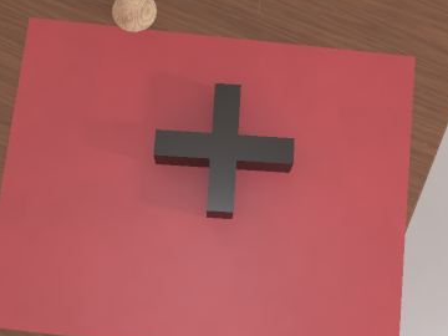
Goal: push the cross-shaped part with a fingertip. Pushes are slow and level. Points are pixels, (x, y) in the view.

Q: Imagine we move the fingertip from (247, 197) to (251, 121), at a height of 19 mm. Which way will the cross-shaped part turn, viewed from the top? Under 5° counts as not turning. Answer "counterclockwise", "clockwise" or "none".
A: counterclockwise

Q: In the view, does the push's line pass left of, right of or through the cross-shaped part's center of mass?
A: Right of it

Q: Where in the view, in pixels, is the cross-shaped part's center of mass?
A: (223, 151)

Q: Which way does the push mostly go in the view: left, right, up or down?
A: up
